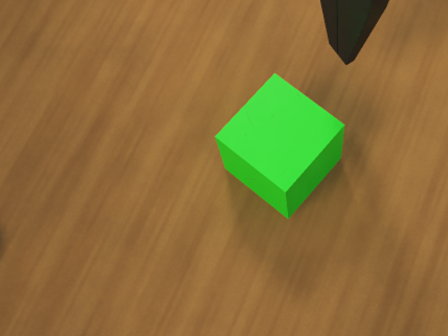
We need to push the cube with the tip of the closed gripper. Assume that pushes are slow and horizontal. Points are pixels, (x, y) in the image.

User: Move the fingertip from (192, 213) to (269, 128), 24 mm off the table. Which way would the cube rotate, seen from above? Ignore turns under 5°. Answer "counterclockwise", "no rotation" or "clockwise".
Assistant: clockwise
